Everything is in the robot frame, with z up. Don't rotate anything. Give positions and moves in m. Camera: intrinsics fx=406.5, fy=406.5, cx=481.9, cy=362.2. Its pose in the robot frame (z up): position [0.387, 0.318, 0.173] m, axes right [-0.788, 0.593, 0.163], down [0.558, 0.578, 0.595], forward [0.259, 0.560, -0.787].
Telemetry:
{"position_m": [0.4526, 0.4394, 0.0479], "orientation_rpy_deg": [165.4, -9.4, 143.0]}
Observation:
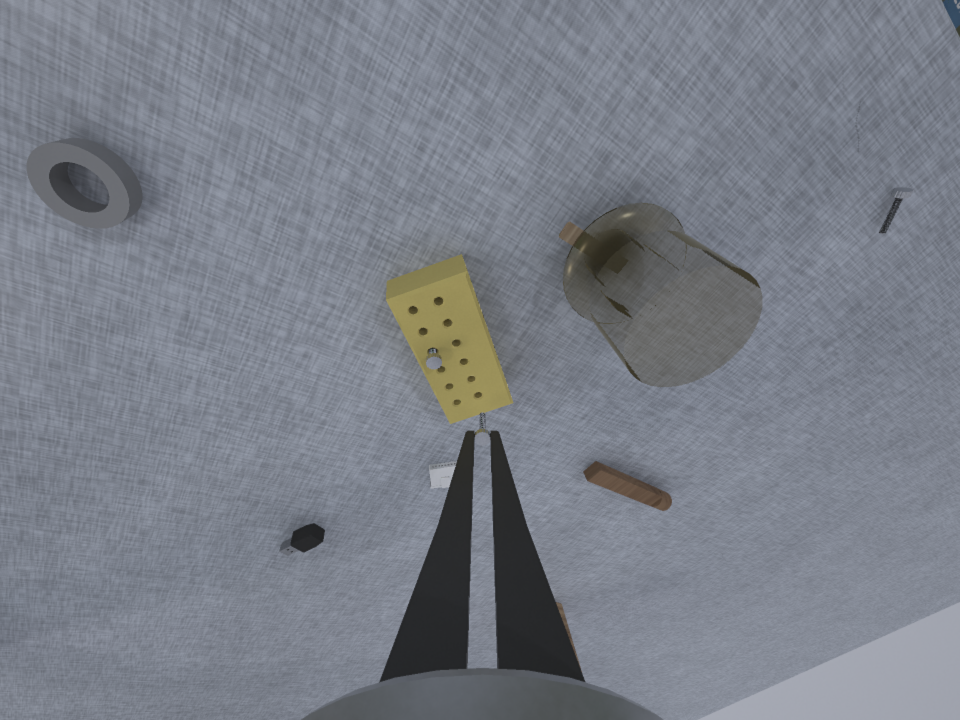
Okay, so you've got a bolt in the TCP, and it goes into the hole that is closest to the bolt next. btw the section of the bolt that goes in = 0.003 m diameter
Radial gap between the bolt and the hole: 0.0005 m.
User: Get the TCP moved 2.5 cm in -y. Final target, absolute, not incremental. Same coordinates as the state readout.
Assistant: [0.4526, 0.4144, 0.0479]
